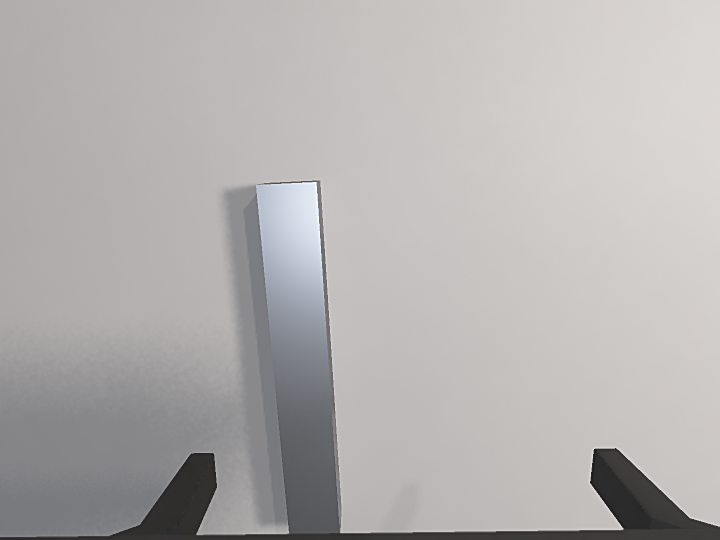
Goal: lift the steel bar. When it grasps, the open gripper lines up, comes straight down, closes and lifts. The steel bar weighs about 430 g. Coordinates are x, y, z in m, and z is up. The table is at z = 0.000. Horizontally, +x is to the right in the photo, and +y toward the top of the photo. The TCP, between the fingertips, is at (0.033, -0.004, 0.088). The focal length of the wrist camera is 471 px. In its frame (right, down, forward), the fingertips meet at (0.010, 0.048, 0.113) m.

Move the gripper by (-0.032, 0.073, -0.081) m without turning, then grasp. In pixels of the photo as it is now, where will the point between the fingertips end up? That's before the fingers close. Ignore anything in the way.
(302, 157)

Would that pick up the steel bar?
No.

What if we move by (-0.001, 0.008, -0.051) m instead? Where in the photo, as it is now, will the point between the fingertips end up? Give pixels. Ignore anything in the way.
(386, 353)

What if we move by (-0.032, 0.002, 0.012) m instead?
(257, 497)

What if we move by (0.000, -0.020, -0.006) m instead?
(399, 520)

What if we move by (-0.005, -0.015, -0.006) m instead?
(382, 504)

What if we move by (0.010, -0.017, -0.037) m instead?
(422, 442)

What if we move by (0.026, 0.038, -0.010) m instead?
(509, 302)
